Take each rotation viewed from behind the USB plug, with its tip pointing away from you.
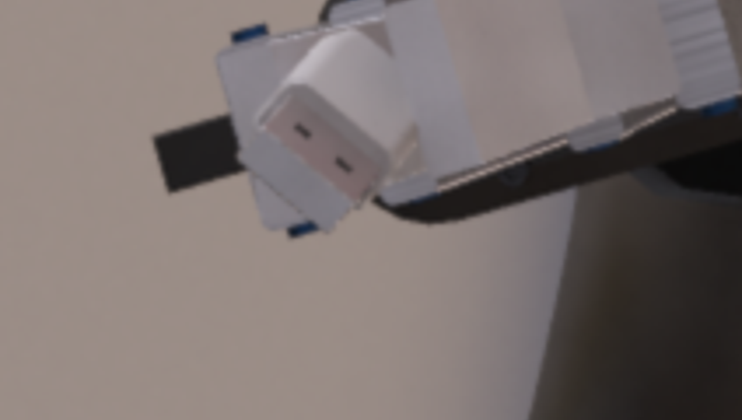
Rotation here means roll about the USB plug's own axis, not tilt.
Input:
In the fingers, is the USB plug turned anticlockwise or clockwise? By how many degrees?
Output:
clockwise, 31 deg
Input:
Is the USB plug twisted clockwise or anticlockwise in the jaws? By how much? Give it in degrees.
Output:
clockwise, 31 deg
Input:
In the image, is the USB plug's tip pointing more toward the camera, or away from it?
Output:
toward
